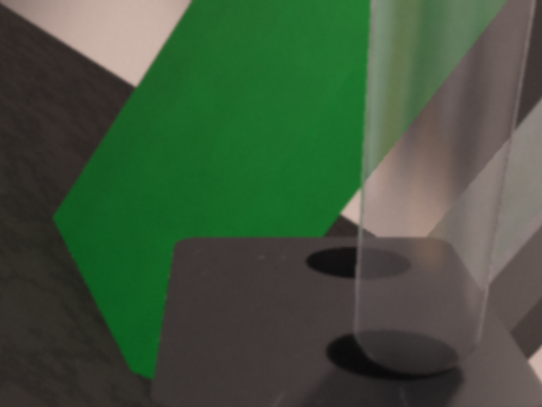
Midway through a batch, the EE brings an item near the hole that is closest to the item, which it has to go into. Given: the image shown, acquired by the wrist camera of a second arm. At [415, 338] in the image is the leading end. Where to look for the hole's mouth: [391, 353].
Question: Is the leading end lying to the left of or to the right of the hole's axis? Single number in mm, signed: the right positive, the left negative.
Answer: 2.0

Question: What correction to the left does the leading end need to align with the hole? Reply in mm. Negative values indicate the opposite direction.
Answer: 2.0

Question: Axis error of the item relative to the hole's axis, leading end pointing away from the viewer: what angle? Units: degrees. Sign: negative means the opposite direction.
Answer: 15

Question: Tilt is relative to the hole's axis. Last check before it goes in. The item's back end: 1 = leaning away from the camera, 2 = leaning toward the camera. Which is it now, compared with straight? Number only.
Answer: 2
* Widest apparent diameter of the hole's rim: 133 px
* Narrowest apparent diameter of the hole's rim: 50 px
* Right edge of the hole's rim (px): [458, 358]
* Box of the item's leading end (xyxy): [359, 305, 472, 373]
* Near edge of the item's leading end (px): [412, 373]
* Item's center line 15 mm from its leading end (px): [432, 181]
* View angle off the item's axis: 53 degrees
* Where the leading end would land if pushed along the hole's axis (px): [414, 354]
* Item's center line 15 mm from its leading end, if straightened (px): [433, 163]
